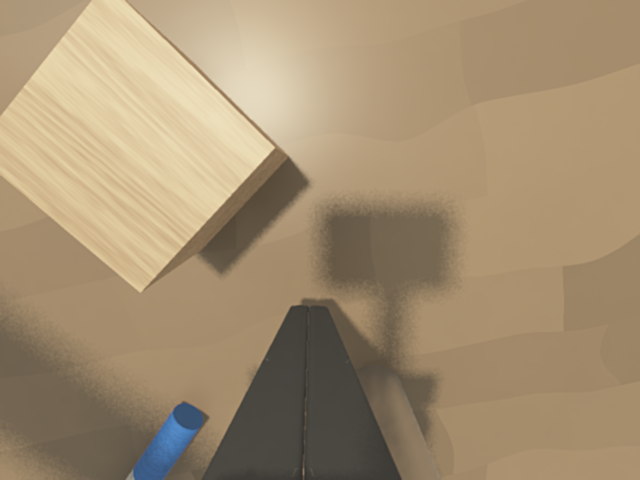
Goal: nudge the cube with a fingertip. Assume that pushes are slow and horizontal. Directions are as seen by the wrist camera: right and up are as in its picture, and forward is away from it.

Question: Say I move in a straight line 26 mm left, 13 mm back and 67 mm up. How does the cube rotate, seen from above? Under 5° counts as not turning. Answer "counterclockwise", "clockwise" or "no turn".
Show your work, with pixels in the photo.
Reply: The push goes from (309, 311) to (243, 150).
In the photo, it goes mostly up.
The center of mass is at (166, 154). Projected to the push's height, it's at (176, 155).
The push's line passes right of the center of mass.
Pushing up, right of the center of mass, turns it counterclockwise.
Answer: counterclockwise

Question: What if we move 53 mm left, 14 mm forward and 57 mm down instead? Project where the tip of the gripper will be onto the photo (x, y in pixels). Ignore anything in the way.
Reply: (197, 425)

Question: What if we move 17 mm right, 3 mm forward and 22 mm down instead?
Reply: (347, 358)

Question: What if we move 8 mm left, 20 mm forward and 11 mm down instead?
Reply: (293, 325)

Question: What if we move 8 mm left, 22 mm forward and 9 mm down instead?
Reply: (293, 321)

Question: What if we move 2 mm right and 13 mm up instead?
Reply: (313, 280)
